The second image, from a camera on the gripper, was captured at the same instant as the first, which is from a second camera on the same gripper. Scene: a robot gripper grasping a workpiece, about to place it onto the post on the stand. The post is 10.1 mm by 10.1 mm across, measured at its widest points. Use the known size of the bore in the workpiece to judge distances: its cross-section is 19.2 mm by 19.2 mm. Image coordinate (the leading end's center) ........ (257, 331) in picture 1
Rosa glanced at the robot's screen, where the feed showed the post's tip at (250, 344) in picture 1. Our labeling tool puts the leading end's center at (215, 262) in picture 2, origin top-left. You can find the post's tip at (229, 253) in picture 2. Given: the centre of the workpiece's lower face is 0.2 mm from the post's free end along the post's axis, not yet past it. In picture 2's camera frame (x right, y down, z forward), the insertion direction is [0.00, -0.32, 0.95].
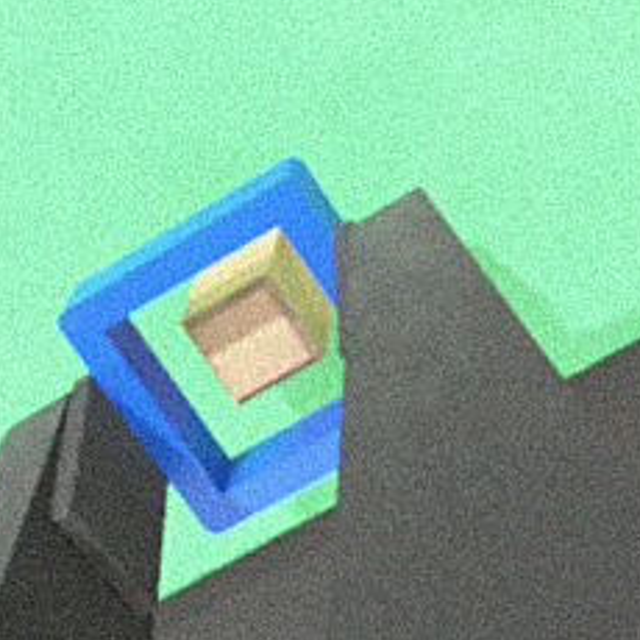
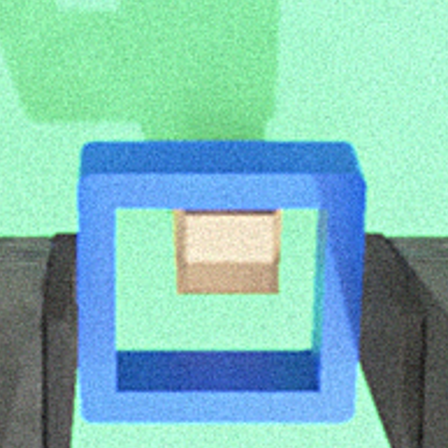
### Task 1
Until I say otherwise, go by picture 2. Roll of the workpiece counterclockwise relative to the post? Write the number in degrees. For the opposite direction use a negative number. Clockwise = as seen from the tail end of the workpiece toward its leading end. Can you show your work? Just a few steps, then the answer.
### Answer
Across its leading end, its midline runs from (80, 262) to (349, 262)
Matched to the post, that would run from (80, 262) to (349, 262)
So it's rolled about 0°
Answer: 0
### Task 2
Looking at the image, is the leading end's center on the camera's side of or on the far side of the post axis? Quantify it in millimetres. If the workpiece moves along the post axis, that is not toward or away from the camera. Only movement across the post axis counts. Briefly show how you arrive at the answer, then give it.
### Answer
Picture 2: leading end at (215, 262), post at (229, 253)
Picture 1: leading end at (257, 331), post at (250, 344)
Let g be the gap along the axis, d the offset away from picture 2's camera, and s the offset to the right in picture 2
s ≈ -1.5 mm
In picture 2 it looks 0.7 mm out along the axis: 0.49 g + 0.87 d + 0.01 s = 0.7
In picture 1 it looks -1.3 mm out along the axis: 0.41 g - 0.53 d + 0.75 s = -1.3
Solving: g = 0.4 mm, d = 0.6 mm
Answer: 0.6 mm to the far side
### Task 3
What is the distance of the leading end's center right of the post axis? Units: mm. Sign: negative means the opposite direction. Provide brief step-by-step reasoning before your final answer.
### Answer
Leading end at (215, 262), post at (229, 253)
Gap along the axis ≈ 0.2 mm
Pushed straight on, it lands at (215, 261)
Its miss has a component of 15.0 px left
Scale that way ≈ 10.34 px/mm
Offset = 15.0 / 10.34 = 1.5 mm
Answer: -1.5
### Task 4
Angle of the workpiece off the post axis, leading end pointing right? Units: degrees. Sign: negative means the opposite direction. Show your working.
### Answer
Leading end at (215, 262)
10 mm back along its center line: (221, 317)
If it were straight, that would be at (221, 317)
The difference has a component of 0.4 px right
At about 11.05 px/mm, that's 0.4 / 11.05 = 0.0 mm
Its tail end leans asin(0.0 / 10) = 0° that way
Answer: 0
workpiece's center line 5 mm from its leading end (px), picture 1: (252, 352)
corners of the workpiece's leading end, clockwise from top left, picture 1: (67, 288), (297, 149), (449, 374), (221, 501)
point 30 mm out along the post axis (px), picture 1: (209, 493)
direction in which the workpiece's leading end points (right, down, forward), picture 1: [0.10, -0.31, 0.95]
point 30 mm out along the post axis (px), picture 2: (253, 443)
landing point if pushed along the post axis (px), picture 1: (258, 330)
